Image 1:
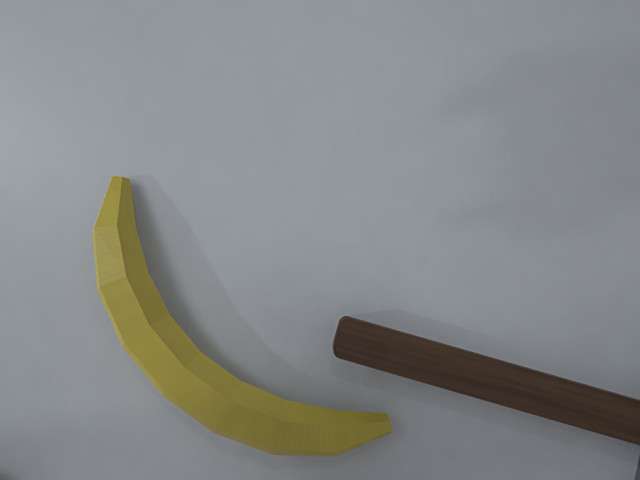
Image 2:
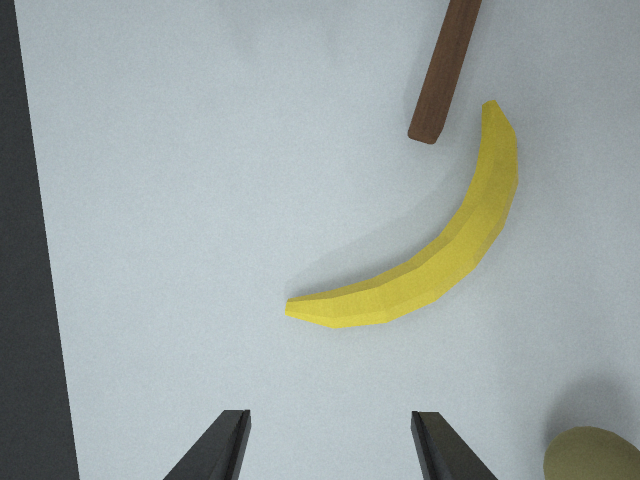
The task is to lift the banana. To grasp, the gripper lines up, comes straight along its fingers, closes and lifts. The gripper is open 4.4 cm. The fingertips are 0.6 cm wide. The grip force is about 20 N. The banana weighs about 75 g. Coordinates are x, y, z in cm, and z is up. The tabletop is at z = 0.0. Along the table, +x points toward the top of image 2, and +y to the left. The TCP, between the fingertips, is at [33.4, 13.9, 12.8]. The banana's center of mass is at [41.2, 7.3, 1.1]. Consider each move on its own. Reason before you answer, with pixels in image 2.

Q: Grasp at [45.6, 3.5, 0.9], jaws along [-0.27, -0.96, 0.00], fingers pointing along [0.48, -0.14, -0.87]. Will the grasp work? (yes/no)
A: Open fingertips: [462, 160] and [533, 178]
Their height above the table: 0.9 cm
Way in: clear.
The fingers overlap it by 1.8 cm from their tips.
Width at the pads: 2.5 cm
Once gripped, the pads press on it about 5° from head-on.
Weight: about 75 g
Center of mass: [440, 238]
The pads can hold that.
Answer: yes

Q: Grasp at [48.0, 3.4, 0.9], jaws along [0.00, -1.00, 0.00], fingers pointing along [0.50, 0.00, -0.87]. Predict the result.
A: Open fingertips: [461, 133] and [531, 133]
Their height above the table: 0.9 cm
Way in: clear.
The fingers overlap it by 1.4 cm from their tips.
Width at the pads: 2.1 cm
Once gripped, the pads press on it about 10° from head-on.
Weight: about 75 g
Center of mass: [440, 238]
The pads can hold that.
Answer: It's held firmly, and lifts cleanly.

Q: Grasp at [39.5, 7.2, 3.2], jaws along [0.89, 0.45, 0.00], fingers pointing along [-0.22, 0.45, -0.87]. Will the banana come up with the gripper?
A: Open fingertips: [434, 224] and [477, 297]
Their height above the table: 3.2 cm
Way in: clear.
Between the pads: nothing. They close 0.8 cm short of it.
Answer: No.

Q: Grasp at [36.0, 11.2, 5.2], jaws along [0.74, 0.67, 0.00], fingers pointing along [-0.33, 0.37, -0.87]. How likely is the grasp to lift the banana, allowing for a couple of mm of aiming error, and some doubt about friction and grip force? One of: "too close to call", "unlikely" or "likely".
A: Open fingertips: [356, 291] and [421, 363]
Their height above the table: 5.2 cm
Way in: clear.
Between the pads: nothing. They close 3.6 cm short of it.
Answer: unlikely

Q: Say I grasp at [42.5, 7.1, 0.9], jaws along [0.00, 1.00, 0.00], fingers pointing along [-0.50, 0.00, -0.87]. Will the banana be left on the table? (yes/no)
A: Open fingertips: [406, 217] and [479, 216]
Their height above the table: 0.9 cm
Way in: a finger hits the banana at [487, 191].
Answer: yes
